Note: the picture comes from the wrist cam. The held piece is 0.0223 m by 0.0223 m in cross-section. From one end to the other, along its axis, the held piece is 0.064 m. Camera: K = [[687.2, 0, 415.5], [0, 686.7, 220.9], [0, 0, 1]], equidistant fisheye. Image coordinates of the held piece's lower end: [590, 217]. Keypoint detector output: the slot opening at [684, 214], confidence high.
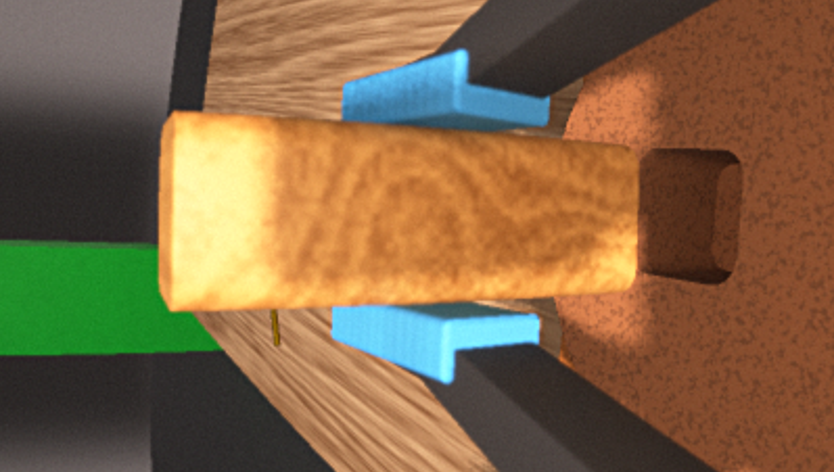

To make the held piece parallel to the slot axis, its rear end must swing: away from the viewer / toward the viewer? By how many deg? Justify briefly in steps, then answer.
If it were straight, the held piece would be seen about 42° from end-on
It's seen about 50° from end-on
Its rear end leans 50 - 42 = 8° away from the viewer, so its tip points toward the viewer
=> Toward, 8°
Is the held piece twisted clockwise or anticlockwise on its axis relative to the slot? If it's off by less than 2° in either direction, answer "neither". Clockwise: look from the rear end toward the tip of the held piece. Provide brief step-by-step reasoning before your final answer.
Across its tip, its midline runs from [587, 287] to [591, 147]
Matched to the slot, that would run from [585, 287] to [593, 147]
So it's rolled about 3° anticlockwise
=> Anticlockwise
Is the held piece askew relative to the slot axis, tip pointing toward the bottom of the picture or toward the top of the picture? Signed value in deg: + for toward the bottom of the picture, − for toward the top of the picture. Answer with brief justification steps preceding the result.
Tip at [590, 217]
50 mm back along its center line: [276, 212]
If it were straight, that would be at [296, 201]
The difference has a component of 12.4 px toward the bottom of the picture
At about 8.28 px/mm, that's 12.4 / 8.28 = 1.5 mm
Its rear end leans asin(1.5 / 50) = 2° that way, so its tip points toward the top of the picture
=> -2
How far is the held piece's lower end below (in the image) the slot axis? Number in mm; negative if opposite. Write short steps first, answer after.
Tip at [590, 217], slot at [684, 214]
Gap along the axis ≈ 26.5 mm
Pushed straight in, it lands at [682, 222]
Its miss has a component of 8.7 px toward the bottom of the picture
Scale that way ≈ 5.38 px/mm
Offset = 8.7 / 5.38 = 1.6 mm
=> 1.6
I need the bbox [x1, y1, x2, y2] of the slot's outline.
[627, 147, 745, 289]
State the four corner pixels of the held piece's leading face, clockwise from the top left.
[550, 151], [639, 143], [635, 295], [546, 280]
